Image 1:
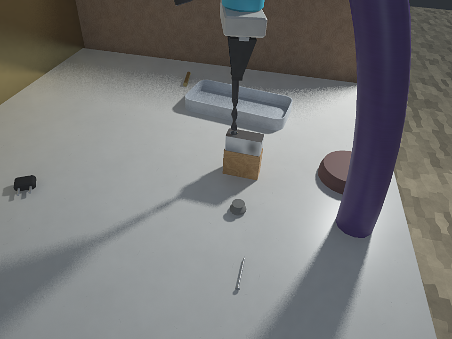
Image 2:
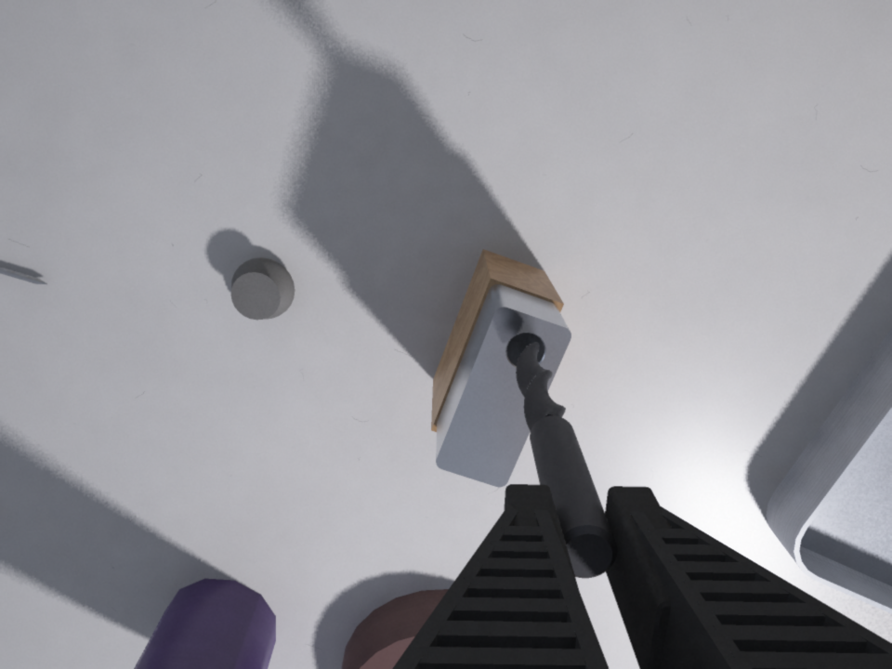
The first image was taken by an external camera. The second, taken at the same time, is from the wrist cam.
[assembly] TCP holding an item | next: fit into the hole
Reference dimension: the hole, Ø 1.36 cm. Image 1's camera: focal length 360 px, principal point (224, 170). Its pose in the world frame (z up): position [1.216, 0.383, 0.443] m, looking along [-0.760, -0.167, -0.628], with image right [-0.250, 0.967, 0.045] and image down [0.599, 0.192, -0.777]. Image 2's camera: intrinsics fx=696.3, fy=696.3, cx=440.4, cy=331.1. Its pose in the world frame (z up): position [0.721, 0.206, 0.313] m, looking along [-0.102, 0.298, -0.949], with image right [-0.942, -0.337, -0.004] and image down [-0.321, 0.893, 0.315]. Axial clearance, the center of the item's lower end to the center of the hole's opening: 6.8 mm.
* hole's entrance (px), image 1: (234, 132)
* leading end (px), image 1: (233, 129)
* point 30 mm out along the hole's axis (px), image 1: (235, 118)
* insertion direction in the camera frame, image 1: [-0.05, 0.78, 0.63]
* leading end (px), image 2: (528, 355)
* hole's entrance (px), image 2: (525, 350)
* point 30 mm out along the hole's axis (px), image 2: (536, 383)
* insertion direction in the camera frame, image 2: [0.00, -0.32, 0.95]
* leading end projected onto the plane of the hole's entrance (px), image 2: (525, 348)
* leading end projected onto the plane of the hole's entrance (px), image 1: (233, 132)
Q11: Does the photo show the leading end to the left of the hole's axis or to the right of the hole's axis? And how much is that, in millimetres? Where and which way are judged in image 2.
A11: right, 0.3 mm
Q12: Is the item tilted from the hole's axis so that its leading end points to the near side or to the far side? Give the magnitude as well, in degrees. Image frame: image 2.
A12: far side, 2.2°
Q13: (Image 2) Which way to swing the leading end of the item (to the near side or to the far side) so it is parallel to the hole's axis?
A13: near side
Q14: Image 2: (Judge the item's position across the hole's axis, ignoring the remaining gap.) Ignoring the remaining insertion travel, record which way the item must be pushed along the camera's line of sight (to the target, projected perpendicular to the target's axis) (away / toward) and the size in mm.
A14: Away, 0.8 mm
